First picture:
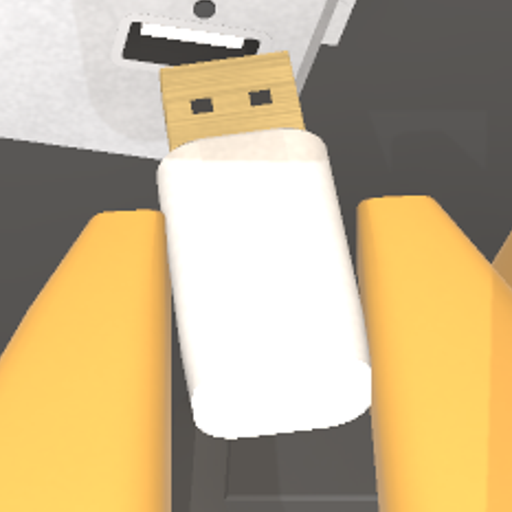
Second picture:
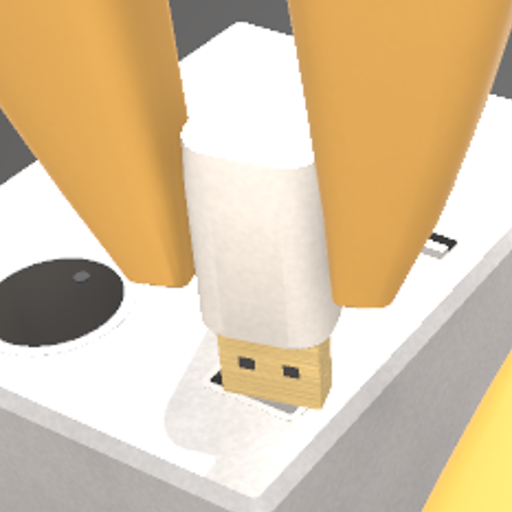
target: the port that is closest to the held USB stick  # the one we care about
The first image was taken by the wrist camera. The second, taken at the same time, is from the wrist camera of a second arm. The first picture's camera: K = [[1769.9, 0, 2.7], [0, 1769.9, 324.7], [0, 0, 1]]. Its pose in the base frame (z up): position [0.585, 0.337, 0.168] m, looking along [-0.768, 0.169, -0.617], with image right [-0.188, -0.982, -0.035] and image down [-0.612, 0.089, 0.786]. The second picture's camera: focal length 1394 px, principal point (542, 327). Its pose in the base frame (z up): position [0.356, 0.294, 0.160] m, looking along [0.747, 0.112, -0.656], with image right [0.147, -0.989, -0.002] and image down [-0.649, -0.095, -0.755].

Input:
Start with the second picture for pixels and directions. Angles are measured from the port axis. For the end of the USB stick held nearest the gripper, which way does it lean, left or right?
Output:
right

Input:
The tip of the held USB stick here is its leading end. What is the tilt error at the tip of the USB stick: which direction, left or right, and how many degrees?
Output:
Left, 4°

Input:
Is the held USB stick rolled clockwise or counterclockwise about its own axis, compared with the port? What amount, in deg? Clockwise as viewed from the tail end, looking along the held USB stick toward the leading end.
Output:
Counterclockwise, 17°

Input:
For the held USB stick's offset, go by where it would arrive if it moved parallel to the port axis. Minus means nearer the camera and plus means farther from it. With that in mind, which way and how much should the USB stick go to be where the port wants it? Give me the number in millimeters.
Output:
+3.0 mm

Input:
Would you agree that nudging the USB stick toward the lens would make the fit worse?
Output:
Yes

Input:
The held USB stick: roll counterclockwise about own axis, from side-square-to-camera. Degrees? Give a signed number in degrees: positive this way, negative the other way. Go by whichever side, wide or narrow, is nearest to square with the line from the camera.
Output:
-22

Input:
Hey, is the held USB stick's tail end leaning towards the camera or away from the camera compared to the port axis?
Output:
Towards

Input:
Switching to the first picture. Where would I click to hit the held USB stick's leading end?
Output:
(224, 74)

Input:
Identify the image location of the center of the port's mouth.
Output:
(190, 49)

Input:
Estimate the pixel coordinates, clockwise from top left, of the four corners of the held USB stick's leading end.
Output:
(158, 66), (288, 48), (289, 82), (161, 100)

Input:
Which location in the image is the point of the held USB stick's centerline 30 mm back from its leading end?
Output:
(270, 331)

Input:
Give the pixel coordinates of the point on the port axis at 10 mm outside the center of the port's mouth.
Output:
(194, 126)

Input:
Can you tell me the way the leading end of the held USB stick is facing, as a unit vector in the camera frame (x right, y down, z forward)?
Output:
[-0.05, -0.79, 0.61]

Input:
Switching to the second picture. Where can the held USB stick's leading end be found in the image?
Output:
(278, 388)

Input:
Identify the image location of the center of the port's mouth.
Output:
(261, 385)

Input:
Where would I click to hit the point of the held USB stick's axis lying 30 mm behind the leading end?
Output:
(262, 186)

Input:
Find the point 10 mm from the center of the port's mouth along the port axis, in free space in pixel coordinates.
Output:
(250, 322)

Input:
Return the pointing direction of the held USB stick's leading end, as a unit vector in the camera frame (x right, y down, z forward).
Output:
[-0.08, 0.72, 0.69]

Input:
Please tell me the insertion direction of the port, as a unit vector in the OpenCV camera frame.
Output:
[0.00, 0.75, 0.66]

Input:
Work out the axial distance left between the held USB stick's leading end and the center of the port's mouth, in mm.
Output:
1.8 mm

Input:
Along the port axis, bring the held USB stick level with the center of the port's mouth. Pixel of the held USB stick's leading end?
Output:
(280, 399)

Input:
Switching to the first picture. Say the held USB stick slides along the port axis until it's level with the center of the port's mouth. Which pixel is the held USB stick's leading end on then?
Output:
(223, 61)
